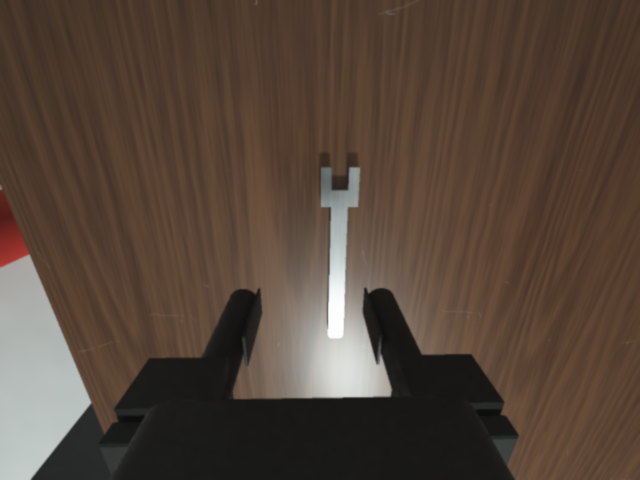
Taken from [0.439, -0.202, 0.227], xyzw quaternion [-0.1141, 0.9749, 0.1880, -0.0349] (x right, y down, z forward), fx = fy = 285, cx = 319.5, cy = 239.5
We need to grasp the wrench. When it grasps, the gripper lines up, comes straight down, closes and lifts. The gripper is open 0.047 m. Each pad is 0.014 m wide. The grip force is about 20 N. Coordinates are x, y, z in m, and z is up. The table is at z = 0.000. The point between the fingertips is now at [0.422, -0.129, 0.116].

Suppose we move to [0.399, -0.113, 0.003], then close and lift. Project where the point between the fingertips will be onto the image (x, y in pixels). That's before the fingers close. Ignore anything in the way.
[335, 245]

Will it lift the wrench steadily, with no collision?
Yes.

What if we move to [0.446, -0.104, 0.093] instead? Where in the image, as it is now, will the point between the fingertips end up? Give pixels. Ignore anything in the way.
[259, 306]

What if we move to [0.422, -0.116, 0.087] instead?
[307, 290]
